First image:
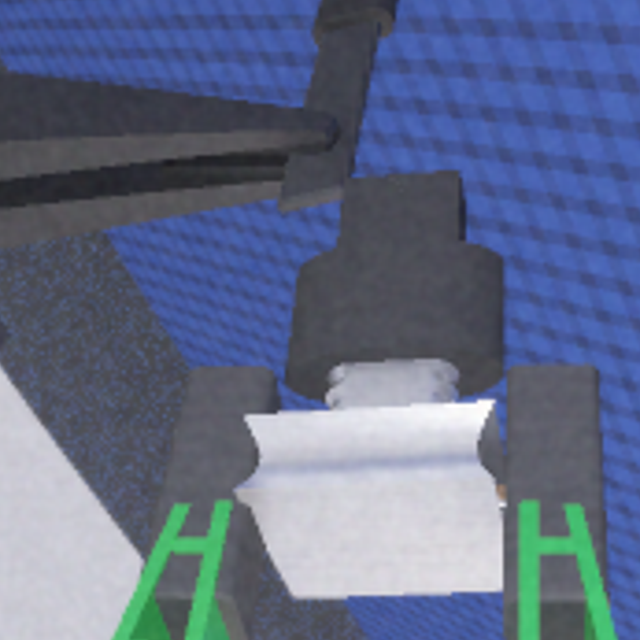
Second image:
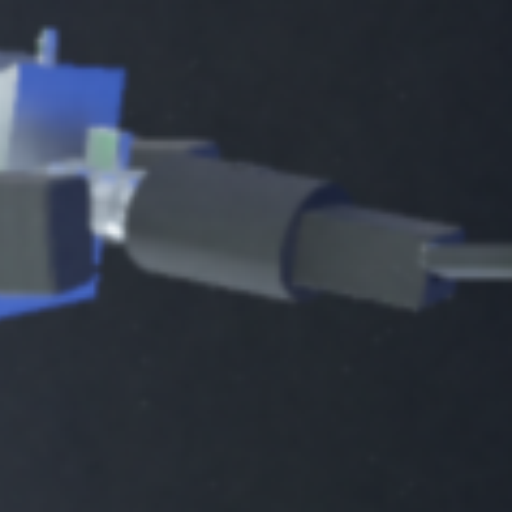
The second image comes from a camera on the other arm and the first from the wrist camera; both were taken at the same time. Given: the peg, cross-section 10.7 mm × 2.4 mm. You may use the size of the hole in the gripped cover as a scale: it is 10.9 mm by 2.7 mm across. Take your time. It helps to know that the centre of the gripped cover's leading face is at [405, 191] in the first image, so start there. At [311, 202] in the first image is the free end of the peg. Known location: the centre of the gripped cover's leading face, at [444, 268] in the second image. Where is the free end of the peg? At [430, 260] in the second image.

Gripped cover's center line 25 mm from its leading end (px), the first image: [395, 338]
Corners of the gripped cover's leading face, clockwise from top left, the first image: [343, 176], [460, 167], [467, 205], [353, 214]
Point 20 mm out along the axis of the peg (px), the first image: [291, 295]
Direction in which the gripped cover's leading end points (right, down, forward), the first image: [0.00, -0.83, 0.55]
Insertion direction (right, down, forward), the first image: [0.01, -0.71, 0.70]
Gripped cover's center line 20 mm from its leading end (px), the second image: [266, 231]
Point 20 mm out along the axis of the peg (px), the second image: [237, 259]
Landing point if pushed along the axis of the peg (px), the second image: [460, 268]
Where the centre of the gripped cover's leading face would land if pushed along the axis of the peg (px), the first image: [406, 183]

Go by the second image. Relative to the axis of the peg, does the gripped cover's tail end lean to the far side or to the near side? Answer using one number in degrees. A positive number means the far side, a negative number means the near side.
-0.9

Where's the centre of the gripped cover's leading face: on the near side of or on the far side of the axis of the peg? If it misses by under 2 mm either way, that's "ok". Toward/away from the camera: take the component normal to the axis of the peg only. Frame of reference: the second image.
Far side

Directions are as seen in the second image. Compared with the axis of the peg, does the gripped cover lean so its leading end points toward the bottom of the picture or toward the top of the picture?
Down

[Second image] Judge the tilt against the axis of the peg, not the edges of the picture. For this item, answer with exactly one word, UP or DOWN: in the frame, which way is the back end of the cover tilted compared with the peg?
UP

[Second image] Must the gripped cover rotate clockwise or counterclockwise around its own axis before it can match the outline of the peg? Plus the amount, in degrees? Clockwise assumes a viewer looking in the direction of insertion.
9.4° counterclockwise

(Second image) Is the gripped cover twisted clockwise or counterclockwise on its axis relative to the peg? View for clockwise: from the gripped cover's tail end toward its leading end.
Clockwise

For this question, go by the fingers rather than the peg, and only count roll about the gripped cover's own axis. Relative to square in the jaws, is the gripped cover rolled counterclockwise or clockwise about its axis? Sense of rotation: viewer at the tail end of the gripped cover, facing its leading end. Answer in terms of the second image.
Counterclockwise

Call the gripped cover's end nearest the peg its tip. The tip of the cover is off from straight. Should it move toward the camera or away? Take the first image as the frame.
away

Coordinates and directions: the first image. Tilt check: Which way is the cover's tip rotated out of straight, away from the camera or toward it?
The tip is rotated 10.5° toward the camera.
